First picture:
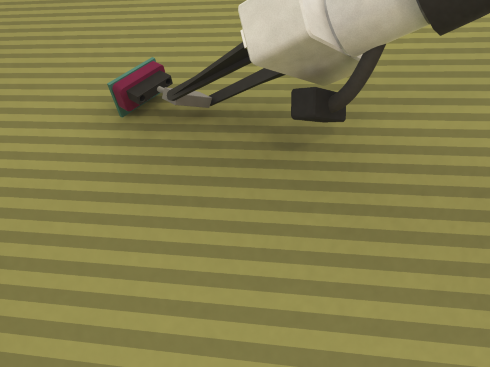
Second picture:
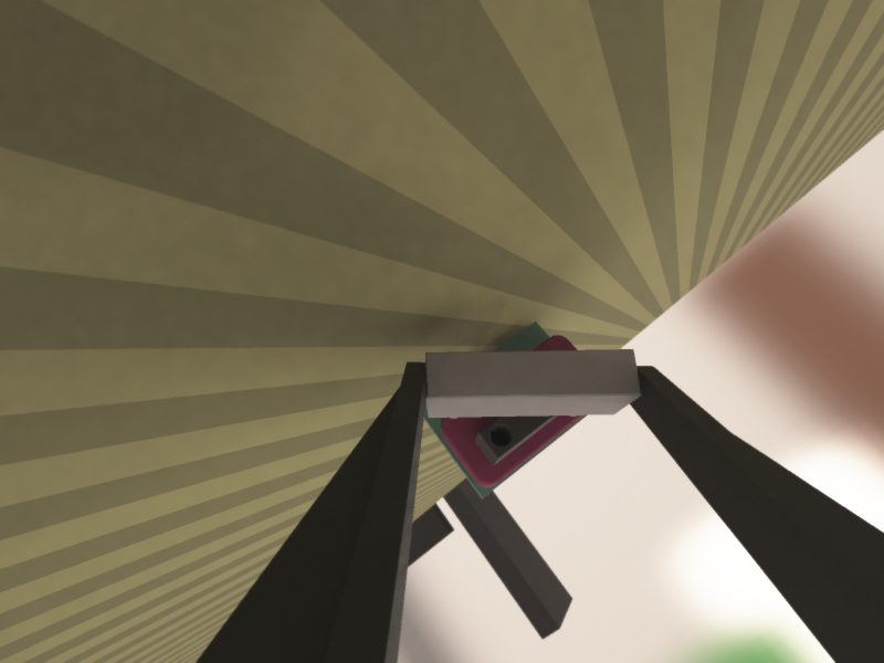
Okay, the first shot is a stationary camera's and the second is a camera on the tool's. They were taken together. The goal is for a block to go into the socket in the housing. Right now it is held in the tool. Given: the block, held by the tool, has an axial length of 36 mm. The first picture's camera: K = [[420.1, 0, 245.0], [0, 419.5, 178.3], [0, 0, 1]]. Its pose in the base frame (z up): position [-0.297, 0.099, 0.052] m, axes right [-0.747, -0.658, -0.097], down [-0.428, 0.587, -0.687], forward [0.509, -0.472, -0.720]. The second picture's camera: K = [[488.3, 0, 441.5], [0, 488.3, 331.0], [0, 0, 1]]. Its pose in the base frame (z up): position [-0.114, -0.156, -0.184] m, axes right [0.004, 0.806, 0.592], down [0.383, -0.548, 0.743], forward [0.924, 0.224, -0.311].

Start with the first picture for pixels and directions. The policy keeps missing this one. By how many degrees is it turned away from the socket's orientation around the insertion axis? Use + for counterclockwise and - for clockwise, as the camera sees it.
-35°
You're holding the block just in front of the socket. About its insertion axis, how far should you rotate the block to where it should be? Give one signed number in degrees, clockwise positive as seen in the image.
-35°
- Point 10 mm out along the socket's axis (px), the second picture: (549, 394)
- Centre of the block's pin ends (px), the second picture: (512, 408)
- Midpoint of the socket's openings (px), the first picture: (155, 90)
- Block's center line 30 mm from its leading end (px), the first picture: (190, 99)
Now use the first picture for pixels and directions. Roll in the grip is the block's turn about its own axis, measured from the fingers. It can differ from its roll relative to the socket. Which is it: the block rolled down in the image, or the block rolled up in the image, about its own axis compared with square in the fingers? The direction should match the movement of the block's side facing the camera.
Down
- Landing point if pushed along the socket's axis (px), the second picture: (508, 416)
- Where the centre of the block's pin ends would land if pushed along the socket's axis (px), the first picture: (165, 87)
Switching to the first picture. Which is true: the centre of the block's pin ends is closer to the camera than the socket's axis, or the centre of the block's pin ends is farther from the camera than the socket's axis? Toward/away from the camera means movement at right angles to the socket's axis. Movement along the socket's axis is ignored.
Farther
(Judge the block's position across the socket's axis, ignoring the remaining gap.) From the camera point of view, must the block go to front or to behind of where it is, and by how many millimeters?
To front, 11 mm
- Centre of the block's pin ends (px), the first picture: (171, 90)
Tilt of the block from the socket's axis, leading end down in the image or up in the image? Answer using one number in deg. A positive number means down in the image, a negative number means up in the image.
0
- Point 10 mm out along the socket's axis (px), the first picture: (161, 93)
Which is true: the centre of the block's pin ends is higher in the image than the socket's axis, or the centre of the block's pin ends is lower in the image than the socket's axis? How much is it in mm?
Higher, 7 mm
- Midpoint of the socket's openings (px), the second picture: (543, 402)
